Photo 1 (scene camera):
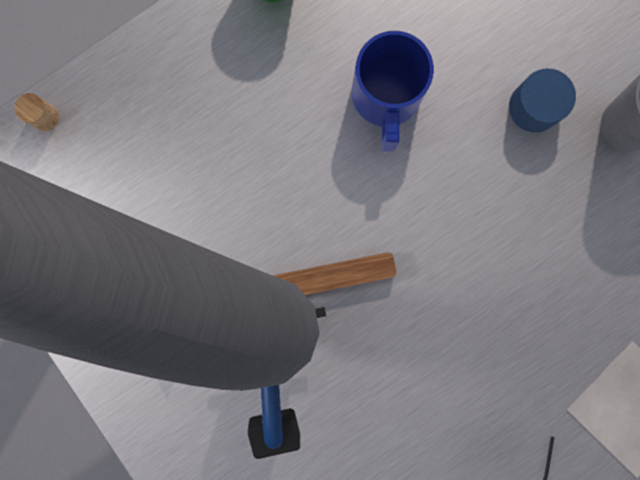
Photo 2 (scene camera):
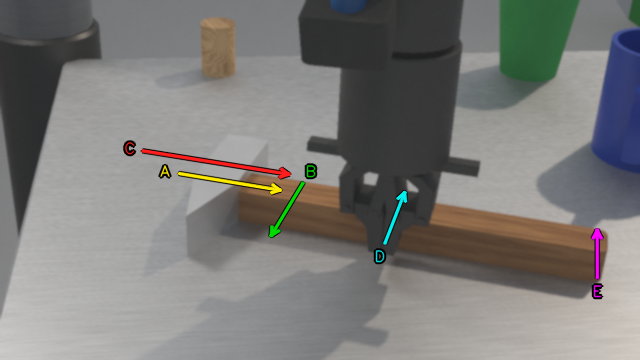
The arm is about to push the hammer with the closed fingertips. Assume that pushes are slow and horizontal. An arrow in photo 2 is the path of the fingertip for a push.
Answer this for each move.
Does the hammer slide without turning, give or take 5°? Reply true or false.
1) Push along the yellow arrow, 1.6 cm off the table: true
